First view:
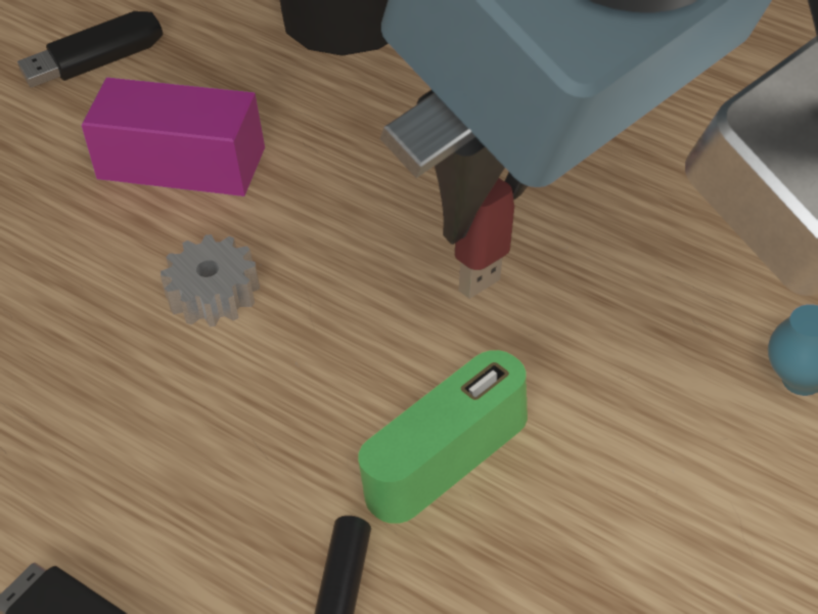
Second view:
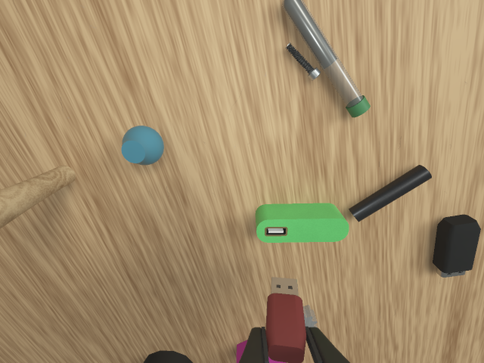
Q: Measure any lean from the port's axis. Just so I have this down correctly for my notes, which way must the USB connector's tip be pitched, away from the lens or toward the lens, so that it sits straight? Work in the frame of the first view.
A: Away

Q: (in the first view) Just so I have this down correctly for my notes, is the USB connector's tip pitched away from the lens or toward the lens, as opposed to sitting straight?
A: Toward

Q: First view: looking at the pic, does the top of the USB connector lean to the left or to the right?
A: right

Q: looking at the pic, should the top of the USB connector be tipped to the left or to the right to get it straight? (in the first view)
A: left

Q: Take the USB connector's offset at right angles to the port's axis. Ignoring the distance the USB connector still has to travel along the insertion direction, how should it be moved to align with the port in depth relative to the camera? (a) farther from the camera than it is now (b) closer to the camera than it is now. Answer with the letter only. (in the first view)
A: b
